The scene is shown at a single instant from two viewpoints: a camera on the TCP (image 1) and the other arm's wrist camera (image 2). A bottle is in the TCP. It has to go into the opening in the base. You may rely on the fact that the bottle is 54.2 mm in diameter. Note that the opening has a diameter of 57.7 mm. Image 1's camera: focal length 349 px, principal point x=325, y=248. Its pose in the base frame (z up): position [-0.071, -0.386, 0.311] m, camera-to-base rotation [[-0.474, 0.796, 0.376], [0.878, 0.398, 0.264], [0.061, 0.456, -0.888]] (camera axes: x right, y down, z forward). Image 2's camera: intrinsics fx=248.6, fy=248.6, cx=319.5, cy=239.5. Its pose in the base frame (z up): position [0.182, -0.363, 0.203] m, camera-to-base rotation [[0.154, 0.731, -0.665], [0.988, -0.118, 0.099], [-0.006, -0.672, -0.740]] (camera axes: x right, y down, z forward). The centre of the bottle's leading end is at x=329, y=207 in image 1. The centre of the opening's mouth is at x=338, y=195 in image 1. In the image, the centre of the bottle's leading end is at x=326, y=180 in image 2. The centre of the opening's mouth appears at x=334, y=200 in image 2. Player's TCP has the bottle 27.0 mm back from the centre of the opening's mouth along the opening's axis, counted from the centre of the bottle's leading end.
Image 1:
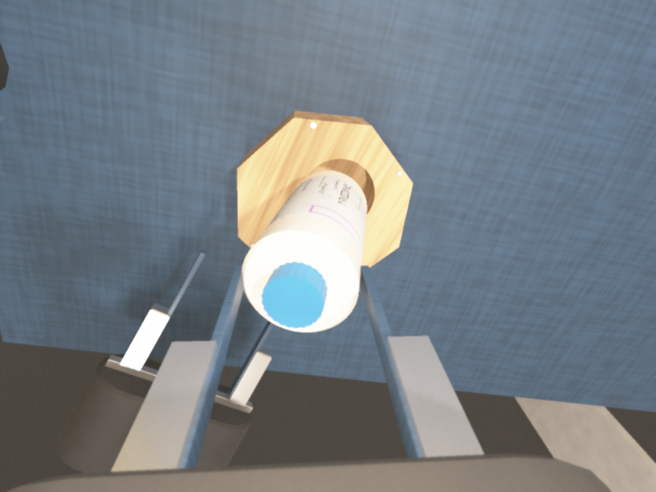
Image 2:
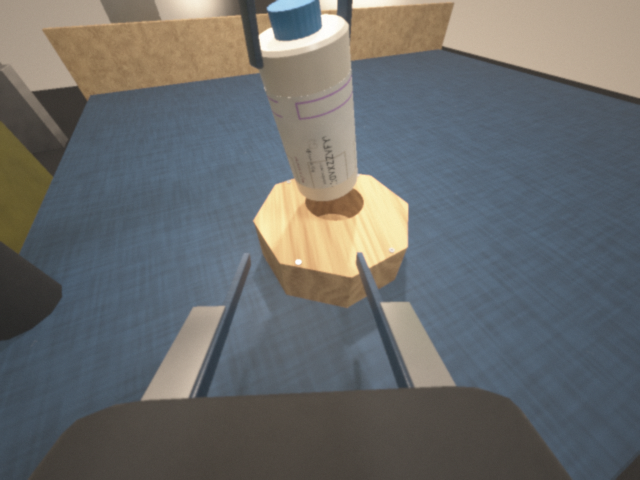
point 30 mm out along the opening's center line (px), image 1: x=342, y=209
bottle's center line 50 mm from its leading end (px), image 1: x=317, y=236
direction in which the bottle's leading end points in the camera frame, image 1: [0.14, -0.45, 0.88]
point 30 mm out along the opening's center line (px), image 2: x=335, y=173
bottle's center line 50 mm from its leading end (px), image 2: x=316, y=127
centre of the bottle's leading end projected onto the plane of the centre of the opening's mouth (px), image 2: x=326, y=204
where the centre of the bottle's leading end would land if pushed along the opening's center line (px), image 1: x=326, y=195
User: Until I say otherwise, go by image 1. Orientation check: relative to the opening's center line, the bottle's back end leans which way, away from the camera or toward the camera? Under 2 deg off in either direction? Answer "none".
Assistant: toward
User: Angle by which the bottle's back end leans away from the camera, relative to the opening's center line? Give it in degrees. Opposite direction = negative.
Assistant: -3
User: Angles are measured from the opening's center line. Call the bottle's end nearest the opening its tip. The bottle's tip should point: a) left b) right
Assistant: a
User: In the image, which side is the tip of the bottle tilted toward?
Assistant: Right
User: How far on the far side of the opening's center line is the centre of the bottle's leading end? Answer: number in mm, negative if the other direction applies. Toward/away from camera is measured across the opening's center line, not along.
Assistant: -2.7
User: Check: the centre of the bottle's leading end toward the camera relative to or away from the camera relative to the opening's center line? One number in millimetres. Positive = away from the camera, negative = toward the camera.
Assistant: -2.7
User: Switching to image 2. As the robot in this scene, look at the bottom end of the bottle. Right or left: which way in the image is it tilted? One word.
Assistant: right
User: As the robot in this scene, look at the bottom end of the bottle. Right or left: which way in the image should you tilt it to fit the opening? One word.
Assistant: left
